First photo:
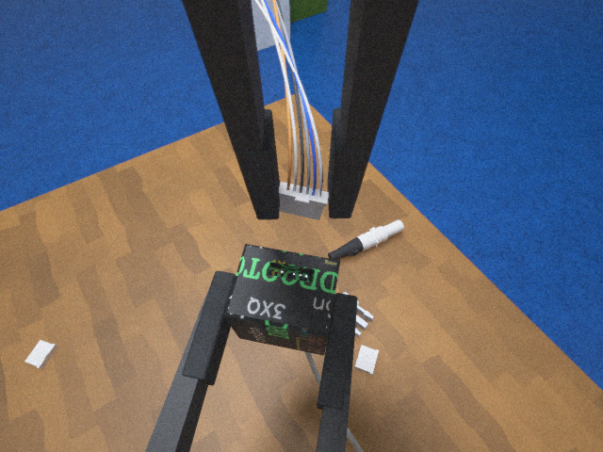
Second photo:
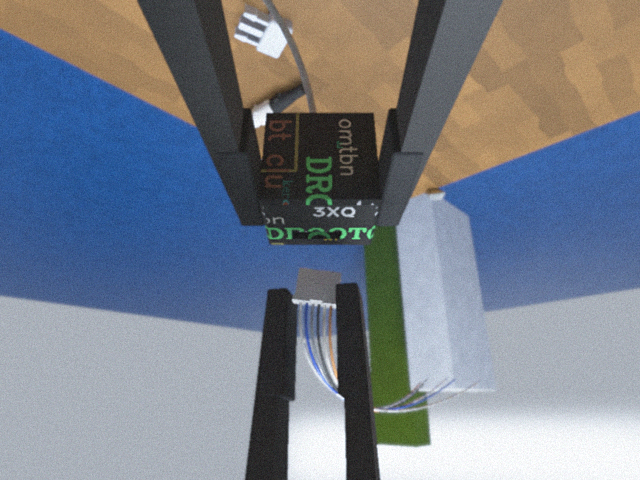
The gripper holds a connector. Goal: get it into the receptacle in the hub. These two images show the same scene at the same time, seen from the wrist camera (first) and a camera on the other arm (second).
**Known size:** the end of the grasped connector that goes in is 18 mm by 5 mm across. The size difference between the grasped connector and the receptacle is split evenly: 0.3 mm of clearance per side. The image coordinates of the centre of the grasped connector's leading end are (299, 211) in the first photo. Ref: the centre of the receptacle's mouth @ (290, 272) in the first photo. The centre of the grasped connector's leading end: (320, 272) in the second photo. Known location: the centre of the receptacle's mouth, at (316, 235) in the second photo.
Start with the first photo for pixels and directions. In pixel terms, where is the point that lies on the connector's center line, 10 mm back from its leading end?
(302, 198)

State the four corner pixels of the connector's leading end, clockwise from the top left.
(280, 201), (321, 210), (319, 220), (277, 211)

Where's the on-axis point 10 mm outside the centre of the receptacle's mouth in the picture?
(289, 262)

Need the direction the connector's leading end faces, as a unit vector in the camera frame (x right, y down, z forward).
[-0.12, 0.47, 0.87]

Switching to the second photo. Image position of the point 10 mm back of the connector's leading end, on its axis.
(317, 294)

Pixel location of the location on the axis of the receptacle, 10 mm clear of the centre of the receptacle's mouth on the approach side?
(315, 259)

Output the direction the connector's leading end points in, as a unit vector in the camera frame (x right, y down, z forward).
[0.13, -0.89, 0.45]

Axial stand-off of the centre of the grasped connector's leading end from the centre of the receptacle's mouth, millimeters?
3.5 mm

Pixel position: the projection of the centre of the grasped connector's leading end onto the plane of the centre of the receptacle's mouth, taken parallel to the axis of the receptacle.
(320, 264)

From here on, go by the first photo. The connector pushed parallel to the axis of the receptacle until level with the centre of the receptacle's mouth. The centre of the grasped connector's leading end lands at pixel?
(299, 215)

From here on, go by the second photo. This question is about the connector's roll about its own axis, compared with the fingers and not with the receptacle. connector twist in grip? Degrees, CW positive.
+11°

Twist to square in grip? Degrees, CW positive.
-11°

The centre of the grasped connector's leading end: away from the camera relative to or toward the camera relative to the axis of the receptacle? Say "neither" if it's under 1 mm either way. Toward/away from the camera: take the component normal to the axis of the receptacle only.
away

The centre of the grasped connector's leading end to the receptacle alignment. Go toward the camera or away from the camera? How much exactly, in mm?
toward, 26.3 mm

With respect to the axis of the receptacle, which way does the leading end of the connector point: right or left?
right

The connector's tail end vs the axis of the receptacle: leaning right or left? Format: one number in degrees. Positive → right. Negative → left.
-7

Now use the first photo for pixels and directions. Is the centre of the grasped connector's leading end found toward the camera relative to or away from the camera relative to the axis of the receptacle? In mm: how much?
away, 25.9 mm
